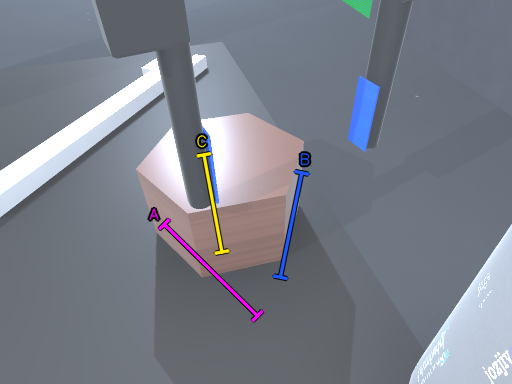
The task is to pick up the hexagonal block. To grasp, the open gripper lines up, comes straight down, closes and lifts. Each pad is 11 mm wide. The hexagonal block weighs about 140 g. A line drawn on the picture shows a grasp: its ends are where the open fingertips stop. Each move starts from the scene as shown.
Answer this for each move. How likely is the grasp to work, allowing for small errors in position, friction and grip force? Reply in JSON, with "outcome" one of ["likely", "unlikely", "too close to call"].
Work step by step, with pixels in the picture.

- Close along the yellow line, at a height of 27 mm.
Open fingertips: (203, 154) and (221, 252)
Way in: a finger hits the hexagonal block at (210, 130).
Answer: {"outcome": "unlikely"}

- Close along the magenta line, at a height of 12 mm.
Open fingertips: (164, 224) and (257, 315)
Way in: a finger hits the hexagonal block at (160, 171).
Answer: {"outcome": "unlikely"}
